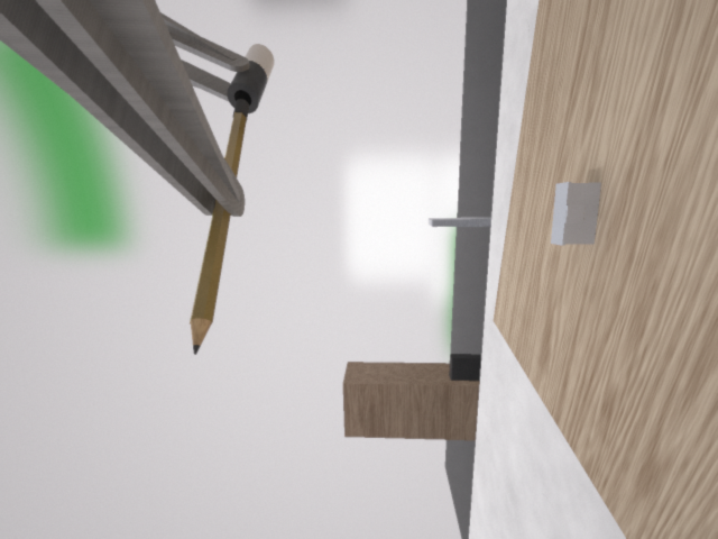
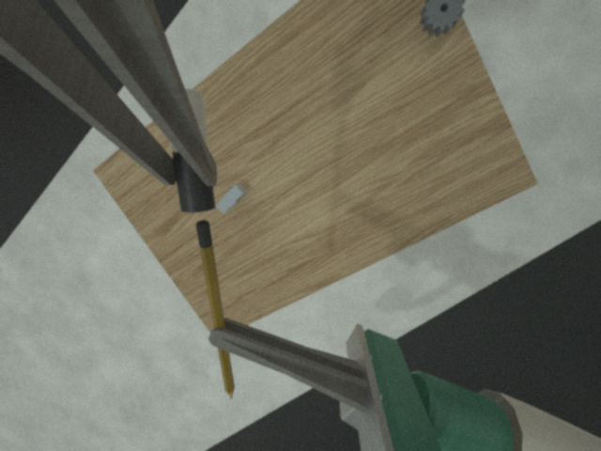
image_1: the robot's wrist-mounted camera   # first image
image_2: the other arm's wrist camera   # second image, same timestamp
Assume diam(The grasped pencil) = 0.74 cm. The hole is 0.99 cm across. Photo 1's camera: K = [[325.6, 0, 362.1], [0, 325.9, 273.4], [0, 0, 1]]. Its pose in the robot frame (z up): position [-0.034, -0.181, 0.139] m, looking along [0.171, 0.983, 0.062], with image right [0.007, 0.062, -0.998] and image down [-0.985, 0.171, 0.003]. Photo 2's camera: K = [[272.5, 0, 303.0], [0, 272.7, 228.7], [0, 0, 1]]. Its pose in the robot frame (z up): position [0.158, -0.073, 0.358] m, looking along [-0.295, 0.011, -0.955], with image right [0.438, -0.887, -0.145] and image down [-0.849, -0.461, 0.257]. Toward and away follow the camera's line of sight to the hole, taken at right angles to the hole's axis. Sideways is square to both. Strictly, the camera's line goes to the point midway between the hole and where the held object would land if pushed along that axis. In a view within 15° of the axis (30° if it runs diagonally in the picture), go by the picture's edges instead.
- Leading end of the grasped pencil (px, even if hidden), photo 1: (242, 104)
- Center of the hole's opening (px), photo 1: (243, 98)
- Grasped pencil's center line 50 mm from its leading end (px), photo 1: (232, 157)
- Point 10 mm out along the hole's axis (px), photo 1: (239, 107)
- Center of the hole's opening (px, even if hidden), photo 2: (198, 208)
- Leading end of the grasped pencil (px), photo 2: (202, 221)
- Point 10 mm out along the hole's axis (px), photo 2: (200, 226)
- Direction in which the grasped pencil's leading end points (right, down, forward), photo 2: [0.00, -0.92, -0.40]
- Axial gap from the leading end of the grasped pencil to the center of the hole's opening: 7.8 mm
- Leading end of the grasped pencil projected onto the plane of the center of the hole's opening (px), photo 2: (200, 208)
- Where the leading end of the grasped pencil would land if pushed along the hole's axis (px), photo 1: (245, 98)
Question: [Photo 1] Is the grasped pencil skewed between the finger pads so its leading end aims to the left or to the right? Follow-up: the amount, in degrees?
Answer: Left, 7 deg
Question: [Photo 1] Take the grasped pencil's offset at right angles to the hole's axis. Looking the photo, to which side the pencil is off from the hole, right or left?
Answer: Right
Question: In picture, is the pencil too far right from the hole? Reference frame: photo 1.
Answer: Yes
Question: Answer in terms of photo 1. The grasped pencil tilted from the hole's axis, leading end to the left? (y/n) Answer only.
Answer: Yes
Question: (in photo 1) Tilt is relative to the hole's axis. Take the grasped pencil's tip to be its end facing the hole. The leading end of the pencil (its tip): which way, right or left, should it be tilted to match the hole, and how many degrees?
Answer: Right, 6°
